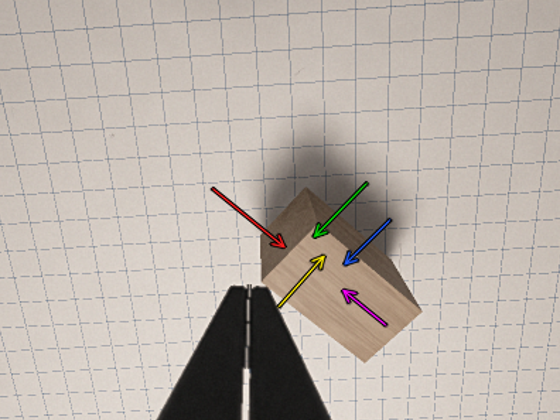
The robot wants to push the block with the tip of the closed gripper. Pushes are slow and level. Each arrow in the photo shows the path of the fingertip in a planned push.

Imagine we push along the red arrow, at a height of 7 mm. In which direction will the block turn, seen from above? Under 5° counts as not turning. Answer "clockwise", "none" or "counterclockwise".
counterclockwise
